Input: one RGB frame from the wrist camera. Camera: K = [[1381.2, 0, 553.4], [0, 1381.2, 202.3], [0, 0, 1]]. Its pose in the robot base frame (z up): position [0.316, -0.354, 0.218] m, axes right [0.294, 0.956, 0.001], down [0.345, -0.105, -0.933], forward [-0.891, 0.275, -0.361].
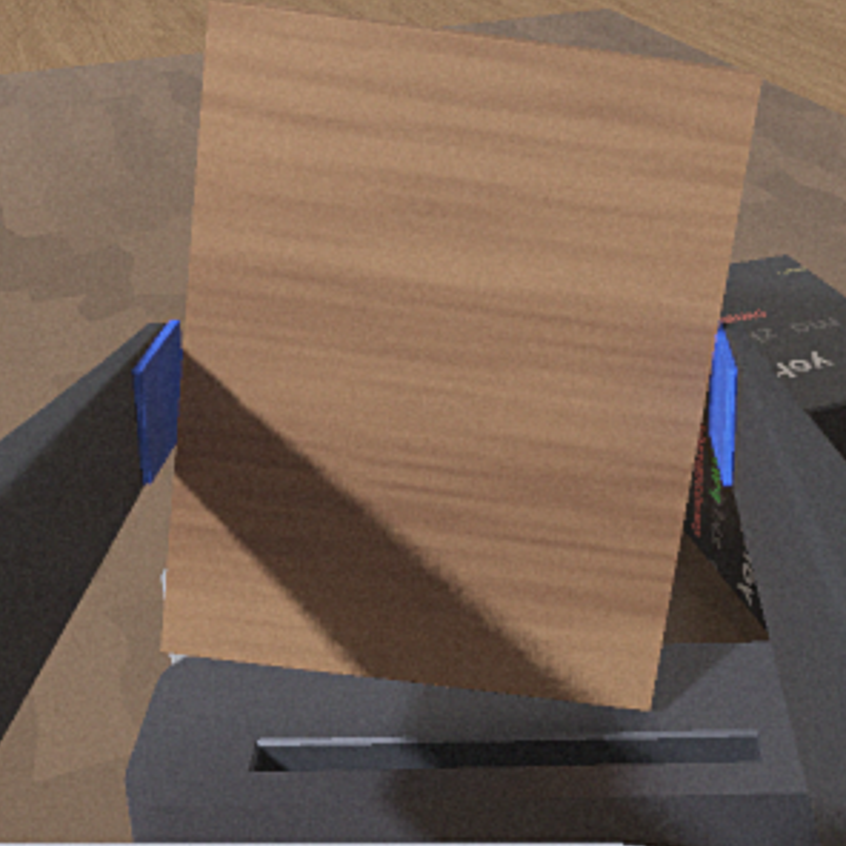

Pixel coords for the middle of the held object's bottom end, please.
(408, 673)
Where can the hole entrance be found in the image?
(509, 750)
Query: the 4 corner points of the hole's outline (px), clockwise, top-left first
(259, 742), (756, 732), (762, 758), (253, 768)
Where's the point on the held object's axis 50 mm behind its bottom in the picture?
(449, 348)
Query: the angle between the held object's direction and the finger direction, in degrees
91°
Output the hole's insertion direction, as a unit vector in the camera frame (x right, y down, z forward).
[0.00, 0.93, 0.36]
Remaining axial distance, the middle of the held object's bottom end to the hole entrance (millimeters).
6.7 mm
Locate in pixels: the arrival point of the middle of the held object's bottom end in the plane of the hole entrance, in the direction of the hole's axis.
(409, 710)
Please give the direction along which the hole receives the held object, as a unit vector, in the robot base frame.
[0.00, 0.00, -1.00]
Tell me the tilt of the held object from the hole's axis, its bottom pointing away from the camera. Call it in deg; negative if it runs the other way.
-6
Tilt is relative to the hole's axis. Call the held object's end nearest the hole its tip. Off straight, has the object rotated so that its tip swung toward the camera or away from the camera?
Toward the camera
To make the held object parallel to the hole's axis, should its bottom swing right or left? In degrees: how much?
right, 8°
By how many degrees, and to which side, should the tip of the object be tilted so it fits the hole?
8° to the right
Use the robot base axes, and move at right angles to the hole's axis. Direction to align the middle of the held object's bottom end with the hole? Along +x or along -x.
+x
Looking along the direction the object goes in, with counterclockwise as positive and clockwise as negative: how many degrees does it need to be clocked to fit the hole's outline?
2°
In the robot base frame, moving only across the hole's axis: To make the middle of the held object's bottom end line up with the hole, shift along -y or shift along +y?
+y
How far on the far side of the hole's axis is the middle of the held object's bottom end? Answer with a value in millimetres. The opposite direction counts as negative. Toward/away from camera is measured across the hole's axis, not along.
9.1
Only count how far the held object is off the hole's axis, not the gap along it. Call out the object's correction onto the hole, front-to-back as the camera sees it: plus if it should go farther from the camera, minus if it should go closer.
-9.1 mm
